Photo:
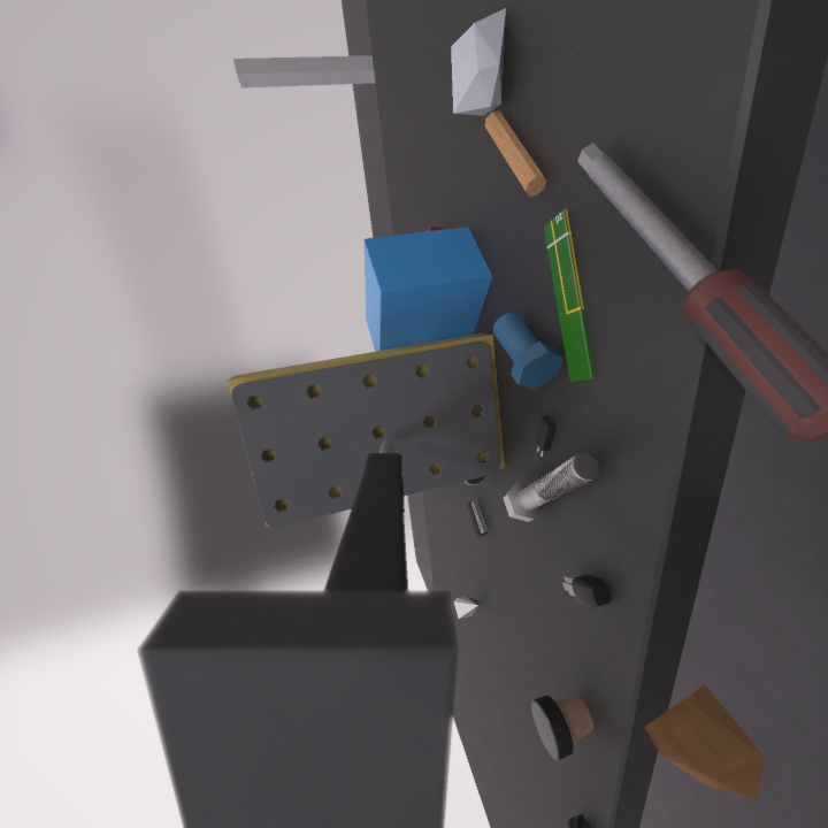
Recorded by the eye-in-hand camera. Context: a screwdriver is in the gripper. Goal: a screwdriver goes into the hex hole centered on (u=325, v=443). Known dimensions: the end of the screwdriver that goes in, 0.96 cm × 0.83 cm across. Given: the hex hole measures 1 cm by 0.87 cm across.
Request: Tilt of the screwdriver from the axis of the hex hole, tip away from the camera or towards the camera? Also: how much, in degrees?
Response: away, 10°
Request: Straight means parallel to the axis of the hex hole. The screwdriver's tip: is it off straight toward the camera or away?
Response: Away, by 10°.
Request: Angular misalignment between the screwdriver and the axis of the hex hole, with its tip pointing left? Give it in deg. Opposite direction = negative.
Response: -9
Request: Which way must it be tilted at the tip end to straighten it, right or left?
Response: left
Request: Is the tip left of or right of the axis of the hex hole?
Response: right
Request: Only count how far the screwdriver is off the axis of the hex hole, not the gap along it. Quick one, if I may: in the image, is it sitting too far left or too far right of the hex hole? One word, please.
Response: right
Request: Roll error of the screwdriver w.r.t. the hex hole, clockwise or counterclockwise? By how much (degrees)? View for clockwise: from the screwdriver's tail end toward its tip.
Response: clockwise, 8°
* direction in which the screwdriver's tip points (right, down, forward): [-0.04, -0.12, 0.99]
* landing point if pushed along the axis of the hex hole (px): (382,436)
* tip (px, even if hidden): (388,445)
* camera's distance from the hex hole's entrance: 31.0 cm
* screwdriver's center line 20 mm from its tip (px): (387,451)
